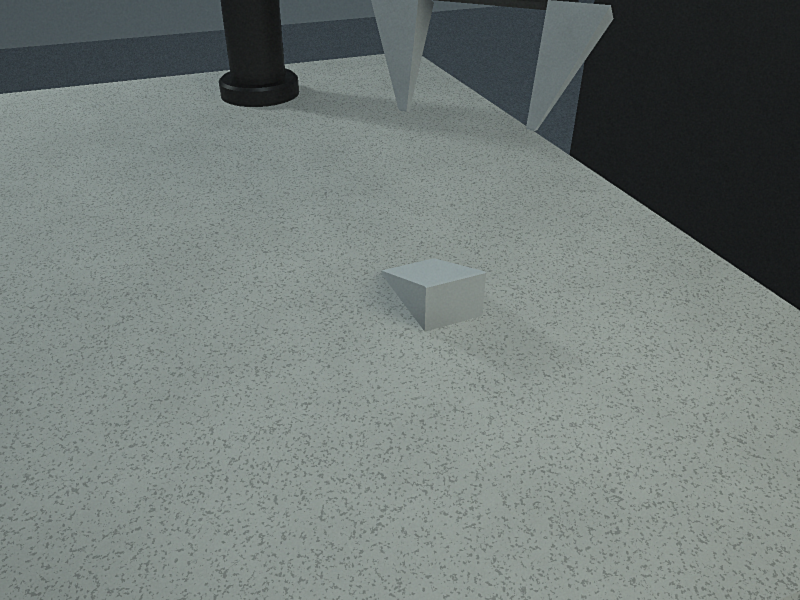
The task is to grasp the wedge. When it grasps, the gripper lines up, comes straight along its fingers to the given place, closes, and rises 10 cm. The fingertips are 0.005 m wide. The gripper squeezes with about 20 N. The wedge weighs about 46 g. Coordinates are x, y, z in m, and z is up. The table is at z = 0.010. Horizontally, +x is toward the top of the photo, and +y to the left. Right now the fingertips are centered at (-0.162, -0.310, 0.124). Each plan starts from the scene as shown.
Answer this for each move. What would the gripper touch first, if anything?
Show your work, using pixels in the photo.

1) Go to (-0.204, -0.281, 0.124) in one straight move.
Path of the gripper's tip: (465, 120) to (417, 149)
Height above the table: 0.114 m to 0.114 m
Nothing is in the way.
Answer: Nothing

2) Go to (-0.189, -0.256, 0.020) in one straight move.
Path of the gripper's tip: (465, 120) to (373, 296)
Height above the table: 0.114 m to 0.010 m
After 0.096 m, a finger hits the wedge at (452, 277).
Answer: The wedge

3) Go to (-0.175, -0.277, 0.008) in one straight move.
Path of the gripper's tip: (465, 120) to (406, 298)
Height above the table: 0.114 m to -0.002 m
After 0.090 m, a finger hits the wedge at (478, 270).
Answer: The wedge
